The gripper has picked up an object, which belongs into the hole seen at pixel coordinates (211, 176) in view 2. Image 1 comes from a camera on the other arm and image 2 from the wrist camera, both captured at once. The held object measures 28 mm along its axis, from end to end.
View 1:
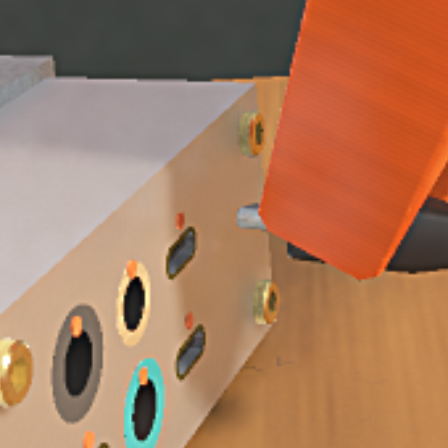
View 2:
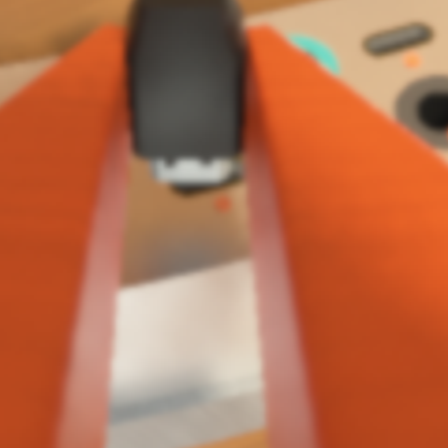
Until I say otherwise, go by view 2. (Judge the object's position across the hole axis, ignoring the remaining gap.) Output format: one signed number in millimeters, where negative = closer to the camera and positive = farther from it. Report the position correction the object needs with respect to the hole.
5
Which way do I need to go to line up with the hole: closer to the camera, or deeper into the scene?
Deeper into the scene.
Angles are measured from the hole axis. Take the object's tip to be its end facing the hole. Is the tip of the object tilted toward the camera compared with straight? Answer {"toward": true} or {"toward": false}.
{"toward": true}
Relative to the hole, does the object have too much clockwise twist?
Yes.
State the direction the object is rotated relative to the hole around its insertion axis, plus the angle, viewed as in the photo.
clockwise, 16°
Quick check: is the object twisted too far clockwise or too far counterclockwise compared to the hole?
clockwise
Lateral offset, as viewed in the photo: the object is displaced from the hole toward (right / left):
Left
